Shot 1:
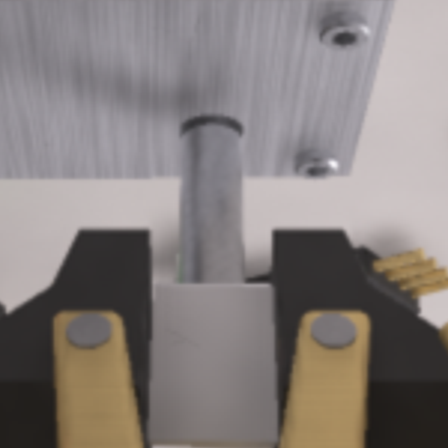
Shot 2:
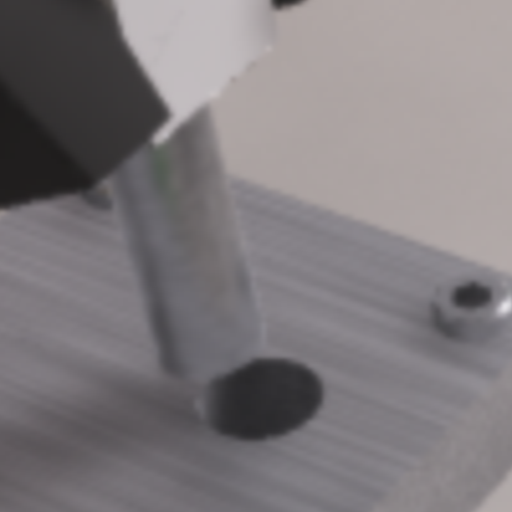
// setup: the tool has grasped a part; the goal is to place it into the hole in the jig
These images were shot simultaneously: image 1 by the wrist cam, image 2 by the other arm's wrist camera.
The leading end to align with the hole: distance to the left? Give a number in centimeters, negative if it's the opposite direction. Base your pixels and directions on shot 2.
-0.29
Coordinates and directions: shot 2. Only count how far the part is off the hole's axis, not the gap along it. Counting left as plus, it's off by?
2.9 mm
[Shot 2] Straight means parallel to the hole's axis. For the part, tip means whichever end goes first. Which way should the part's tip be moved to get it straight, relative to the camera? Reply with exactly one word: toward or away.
away
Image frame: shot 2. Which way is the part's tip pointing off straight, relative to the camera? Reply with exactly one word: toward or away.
toward
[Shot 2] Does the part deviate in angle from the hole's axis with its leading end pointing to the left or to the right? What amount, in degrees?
5° right
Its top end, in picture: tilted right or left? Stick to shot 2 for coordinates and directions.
left
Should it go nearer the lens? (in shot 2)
Yes
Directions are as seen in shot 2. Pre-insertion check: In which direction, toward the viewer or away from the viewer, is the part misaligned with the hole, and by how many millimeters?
Away from the viewer, 2.5 mm
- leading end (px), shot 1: (211, 142)
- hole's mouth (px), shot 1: (210, 131)
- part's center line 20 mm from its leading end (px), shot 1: (211, 284)
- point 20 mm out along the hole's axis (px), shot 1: (214, 274)
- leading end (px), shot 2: (211, 343)
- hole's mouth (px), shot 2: (261, 397)
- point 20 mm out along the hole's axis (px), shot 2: (230, 175)
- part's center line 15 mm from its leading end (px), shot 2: (166, 174)
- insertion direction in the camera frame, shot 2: [-0.01, 0.81, 0.58]
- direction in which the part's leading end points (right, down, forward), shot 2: [0.09, 0.82, 0.57]
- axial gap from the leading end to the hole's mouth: 0.37 cm
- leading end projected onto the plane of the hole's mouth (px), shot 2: (217, 382)
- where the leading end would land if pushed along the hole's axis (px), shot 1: (210, 117)
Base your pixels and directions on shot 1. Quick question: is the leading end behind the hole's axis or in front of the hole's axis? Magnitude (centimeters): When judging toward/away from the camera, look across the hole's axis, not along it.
0.38 cm in front
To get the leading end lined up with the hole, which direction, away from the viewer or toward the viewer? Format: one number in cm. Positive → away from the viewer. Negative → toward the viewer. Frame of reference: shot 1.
0.38
